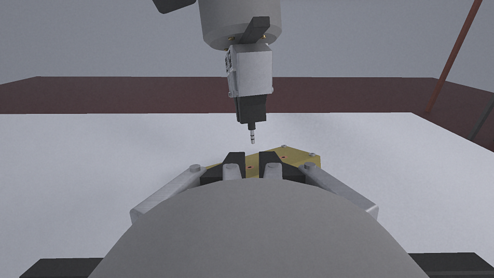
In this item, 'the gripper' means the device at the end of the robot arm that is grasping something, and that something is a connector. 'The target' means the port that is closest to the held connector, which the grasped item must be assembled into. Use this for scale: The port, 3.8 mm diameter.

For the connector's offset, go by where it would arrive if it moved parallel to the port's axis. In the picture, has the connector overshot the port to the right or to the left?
It has overshot to the right.
